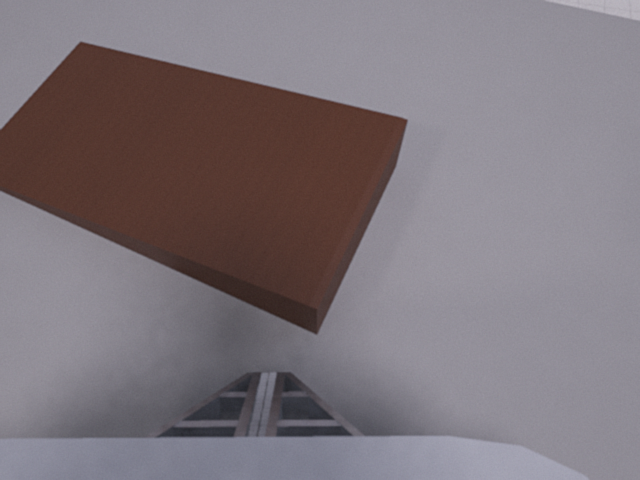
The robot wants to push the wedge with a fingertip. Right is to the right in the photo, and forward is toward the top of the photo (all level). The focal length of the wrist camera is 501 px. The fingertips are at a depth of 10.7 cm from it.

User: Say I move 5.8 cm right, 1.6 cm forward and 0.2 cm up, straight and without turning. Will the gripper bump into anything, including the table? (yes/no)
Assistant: no
